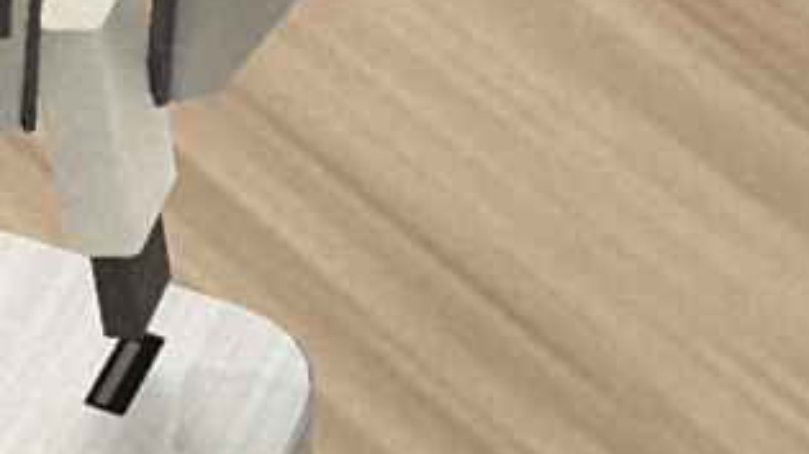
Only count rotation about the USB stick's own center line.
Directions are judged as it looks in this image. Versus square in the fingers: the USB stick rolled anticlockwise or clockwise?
clockwise
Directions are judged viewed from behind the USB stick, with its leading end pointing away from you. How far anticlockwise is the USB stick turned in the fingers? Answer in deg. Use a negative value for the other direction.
-32.1
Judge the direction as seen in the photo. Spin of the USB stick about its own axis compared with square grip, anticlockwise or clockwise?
clockwise
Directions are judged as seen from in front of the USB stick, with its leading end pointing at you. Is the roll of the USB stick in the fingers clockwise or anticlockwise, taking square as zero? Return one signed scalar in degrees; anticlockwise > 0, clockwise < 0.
32.1
